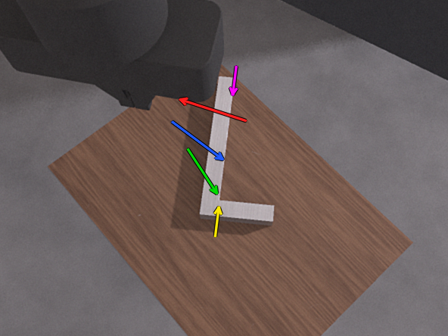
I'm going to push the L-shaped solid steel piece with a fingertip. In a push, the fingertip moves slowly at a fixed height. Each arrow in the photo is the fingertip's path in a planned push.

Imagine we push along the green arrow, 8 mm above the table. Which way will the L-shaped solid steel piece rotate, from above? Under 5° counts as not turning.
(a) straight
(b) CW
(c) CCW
c
